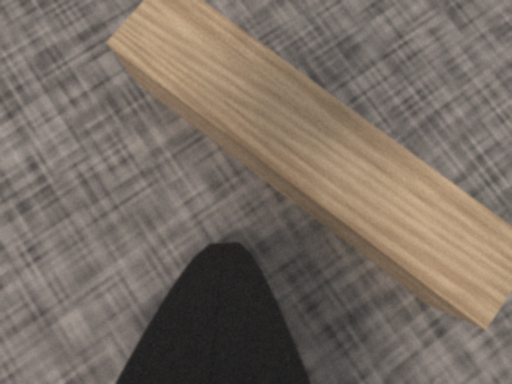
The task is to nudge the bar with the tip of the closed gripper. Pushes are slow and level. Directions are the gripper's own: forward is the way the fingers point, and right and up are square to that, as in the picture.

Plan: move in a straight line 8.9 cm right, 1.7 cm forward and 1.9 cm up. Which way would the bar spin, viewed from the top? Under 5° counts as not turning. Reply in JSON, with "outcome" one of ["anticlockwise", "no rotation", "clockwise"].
{"outcome": "anticlockwise"}
